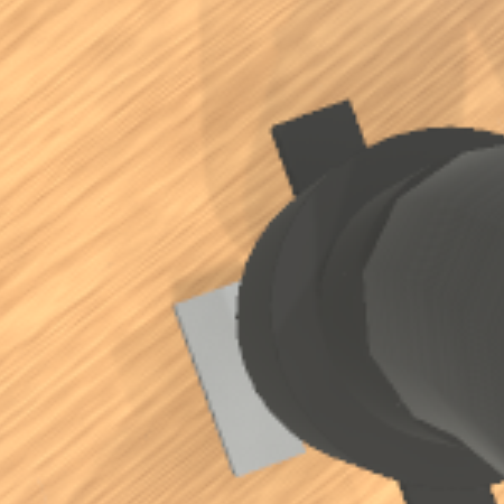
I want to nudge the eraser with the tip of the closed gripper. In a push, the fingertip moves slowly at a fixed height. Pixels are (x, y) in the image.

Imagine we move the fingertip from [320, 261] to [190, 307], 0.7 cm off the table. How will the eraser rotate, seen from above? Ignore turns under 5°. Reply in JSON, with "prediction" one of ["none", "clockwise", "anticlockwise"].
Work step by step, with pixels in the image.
In the image, it goes mostly left.
The center of mass is at [238, 378].
The push's line passes above the center of mass.
Pushing left, above the center of mass, turns it counterclockwise.
Answer: {"prediction": "anticlockwise"}
